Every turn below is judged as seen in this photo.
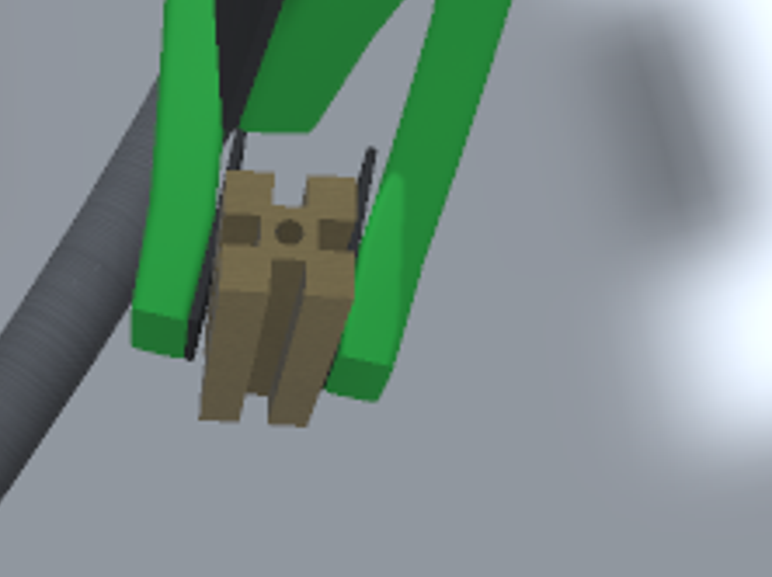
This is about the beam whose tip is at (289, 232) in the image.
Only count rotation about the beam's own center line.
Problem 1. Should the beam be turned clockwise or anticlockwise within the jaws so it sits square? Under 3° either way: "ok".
clockwise
